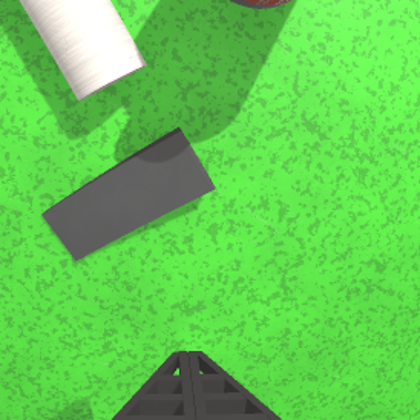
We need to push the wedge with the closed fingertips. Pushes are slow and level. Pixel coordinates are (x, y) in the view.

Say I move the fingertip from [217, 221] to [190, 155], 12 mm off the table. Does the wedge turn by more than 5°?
Yes.
